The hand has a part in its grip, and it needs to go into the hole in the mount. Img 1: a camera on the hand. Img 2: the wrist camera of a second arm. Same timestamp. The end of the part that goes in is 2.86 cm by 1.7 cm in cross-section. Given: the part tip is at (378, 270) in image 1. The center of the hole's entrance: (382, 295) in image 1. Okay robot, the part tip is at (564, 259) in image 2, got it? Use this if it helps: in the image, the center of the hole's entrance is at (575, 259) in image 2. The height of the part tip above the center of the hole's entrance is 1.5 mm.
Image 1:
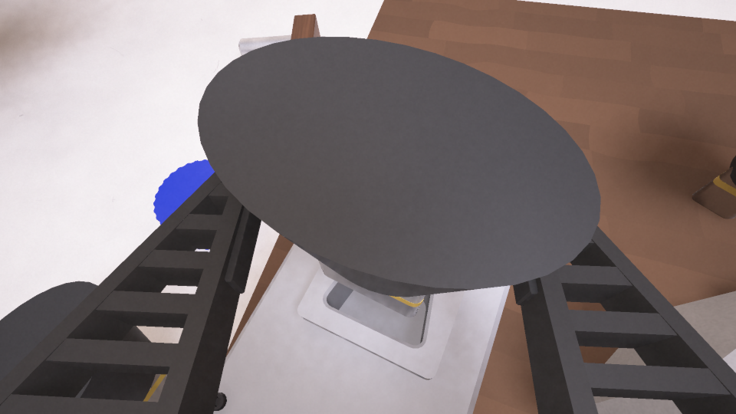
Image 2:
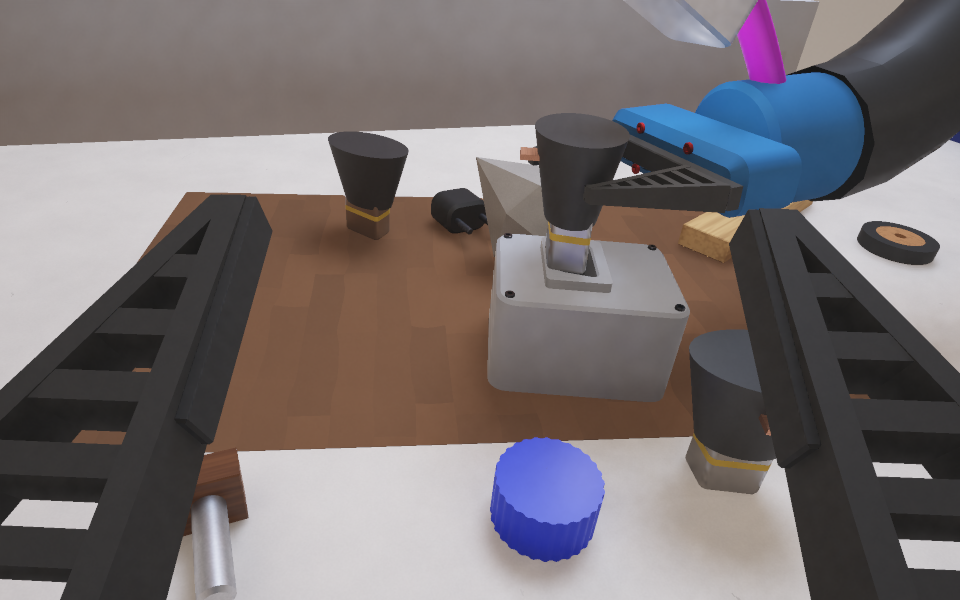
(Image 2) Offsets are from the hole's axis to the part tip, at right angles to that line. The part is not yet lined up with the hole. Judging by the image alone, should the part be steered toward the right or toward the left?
Toward the right
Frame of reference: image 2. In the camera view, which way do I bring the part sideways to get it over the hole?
To the right
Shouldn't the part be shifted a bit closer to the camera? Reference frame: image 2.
No
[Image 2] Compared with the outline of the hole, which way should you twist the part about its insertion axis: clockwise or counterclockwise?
Twist it counterclockwise.
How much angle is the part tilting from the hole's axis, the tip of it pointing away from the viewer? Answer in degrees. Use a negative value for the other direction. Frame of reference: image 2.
-3
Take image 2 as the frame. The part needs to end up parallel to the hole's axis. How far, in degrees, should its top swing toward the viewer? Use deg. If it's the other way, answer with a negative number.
3
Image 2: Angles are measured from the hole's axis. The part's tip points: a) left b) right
b
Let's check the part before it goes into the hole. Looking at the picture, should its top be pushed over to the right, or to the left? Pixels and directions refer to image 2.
Right
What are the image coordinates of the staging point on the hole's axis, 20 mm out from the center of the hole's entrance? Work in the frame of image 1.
(378, 273)
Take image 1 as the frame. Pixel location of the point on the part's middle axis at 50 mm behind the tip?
(381, 172)
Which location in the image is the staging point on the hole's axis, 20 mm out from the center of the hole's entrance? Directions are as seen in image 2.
(582, 219)
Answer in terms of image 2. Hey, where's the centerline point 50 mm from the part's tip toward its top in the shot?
(578, 150)
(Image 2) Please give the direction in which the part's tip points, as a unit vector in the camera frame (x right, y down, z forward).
[-0.05, 0.87, 0.49]
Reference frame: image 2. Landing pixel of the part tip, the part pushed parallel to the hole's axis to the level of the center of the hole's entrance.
(563, 262)
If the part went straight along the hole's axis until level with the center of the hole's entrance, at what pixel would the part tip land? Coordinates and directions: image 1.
(379, 272)
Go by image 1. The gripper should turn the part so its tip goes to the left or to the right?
So the tip goes to the right.
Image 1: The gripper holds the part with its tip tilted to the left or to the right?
The tip is tilted to the left.
